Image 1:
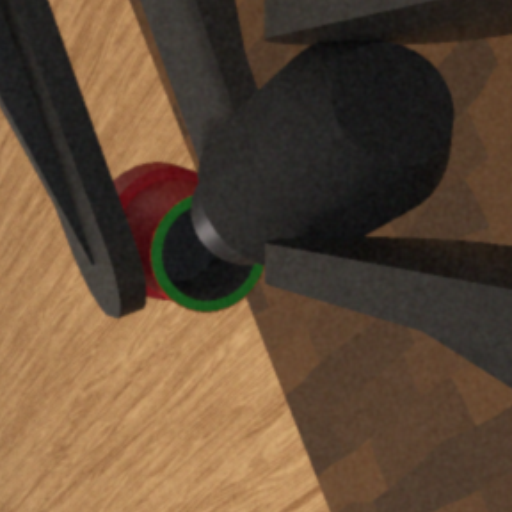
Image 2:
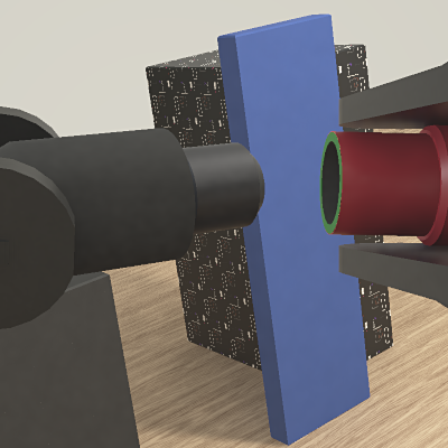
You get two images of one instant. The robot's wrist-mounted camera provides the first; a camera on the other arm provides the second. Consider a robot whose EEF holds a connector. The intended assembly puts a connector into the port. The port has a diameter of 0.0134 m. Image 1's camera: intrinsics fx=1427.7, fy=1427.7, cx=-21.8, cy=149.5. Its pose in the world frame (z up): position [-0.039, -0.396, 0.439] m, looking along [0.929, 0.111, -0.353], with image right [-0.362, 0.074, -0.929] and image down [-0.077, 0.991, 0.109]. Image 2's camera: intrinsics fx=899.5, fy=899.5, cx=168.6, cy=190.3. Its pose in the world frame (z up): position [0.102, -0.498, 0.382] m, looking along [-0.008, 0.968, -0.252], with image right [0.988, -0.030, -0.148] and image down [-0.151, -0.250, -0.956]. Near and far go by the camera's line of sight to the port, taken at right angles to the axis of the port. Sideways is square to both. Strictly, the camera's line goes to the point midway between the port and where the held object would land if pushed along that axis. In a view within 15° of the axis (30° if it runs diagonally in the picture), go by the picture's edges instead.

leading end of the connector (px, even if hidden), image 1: (235, 217)
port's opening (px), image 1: (209, 252)
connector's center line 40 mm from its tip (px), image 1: (378, 114)
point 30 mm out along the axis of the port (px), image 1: (301, 295)
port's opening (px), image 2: (330, 182)
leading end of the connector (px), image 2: (249, 183)
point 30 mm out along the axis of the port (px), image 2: (143, 178)
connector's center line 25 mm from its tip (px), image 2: (95, 202)
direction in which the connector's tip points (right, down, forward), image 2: [0.91, -0.11, 0.40]
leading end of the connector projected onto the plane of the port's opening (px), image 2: (340, 185)
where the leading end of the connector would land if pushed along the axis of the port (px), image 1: (197, 203)
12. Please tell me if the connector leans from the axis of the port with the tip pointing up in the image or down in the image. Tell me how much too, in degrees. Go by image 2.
up, 7°
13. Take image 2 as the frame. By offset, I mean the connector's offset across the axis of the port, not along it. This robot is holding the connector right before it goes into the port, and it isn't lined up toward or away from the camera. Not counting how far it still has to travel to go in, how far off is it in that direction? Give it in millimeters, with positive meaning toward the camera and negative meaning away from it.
+6.9 mm
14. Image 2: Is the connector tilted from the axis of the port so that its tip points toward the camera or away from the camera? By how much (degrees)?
away, 22°
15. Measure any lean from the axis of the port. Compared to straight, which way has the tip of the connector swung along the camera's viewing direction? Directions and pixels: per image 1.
Away from the camera
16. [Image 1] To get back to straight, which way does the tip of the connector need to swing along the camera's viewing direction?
Toward the camera
